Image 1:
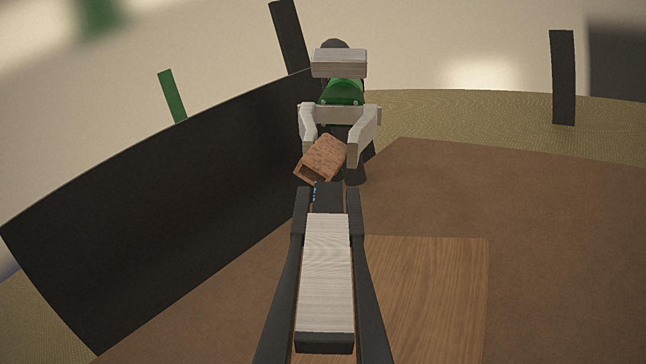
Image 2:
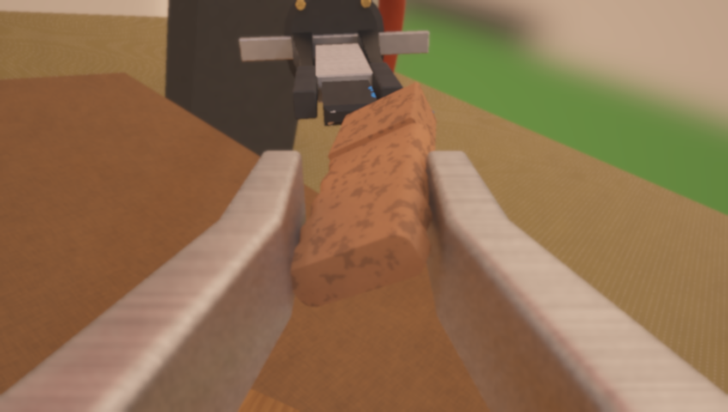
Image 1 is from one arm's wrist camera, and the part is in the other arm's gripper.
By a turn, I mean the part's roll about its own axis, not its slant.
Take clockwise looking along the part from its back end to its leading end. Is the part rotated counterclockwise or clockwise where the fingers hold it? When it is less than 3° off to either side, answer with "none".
Counterclockwise
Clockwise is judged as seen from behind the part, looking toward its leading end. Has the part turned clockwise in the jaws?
No
